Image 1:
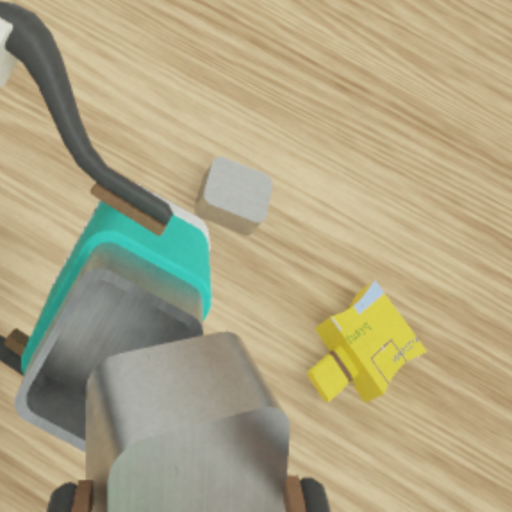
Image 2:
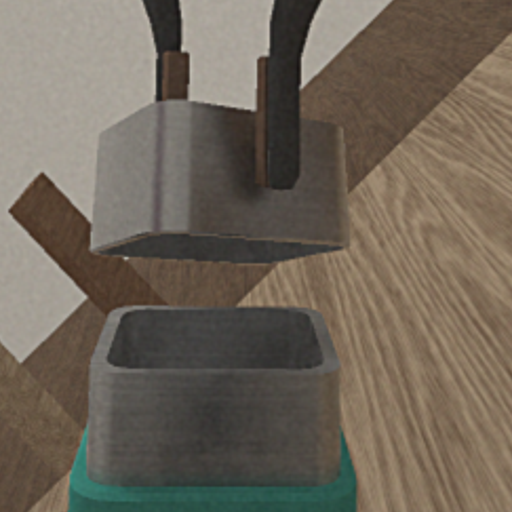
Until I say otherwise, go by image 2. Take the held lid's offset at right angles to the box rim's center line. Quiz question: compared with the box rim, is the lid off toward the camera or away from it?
Away from it
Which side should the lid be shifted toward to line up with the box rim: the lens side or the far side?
the lens side
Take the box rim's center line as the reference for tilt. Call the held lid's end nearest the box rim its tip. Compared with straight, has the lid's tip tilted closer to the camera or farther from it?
Closer to the camera.
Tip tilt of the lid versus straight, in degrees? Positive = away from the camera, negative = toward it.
-21°
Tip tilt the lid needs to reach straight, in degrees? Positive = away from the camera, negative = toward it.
+21°
